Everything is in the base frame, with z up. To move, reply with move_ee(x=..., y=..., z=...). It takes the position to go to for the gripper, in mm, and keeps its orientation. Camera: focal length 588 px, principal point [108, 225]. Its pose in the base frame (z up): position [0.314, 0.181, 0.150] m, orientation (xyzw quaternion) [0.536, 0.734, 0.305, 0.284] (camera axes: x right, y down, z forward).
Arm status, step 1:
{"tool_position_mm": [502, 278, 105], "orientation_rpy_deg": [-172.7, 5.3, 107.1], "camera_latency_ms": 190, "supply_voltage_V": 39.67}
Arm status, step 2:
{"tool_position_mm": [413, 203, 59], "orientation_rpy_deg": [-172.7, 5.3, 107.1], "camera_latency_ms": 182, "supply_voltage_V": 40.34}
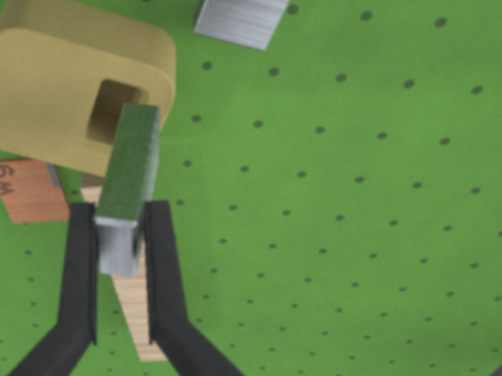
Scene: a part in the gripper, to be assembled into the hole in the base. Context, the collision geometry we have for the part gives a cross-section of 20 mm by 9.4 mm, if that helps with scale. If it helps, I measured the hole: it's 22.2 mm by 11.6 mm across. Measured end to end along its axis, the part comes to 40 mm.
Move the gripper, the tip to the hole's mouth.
move_ee(x=419, y=195, z=50)

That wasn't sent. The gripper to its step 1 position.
move_ee(x=502, y=278, z=105)

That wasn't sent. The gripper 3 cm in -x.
move_ee(x=383, y=203, z=59)
